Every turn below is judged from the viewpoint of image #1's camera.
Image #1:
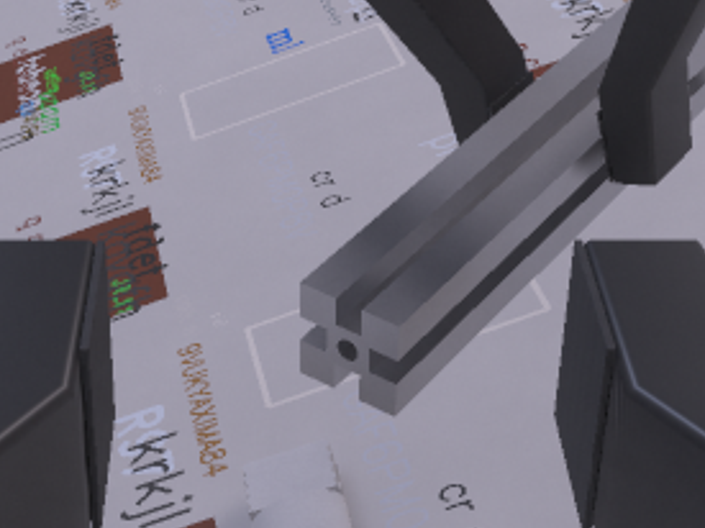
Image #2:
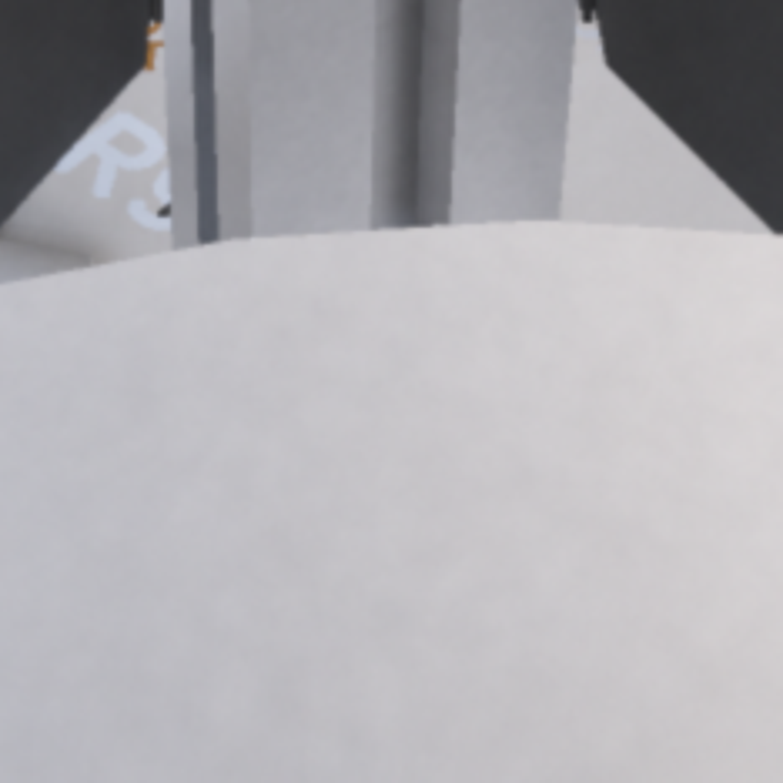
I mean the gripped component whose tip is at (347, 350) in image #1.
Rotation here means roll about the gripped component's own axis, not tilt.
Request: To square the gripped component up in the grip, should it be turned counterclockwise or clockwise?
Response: counterclockwise
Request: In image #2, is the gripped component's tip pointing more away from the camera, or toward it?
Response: away
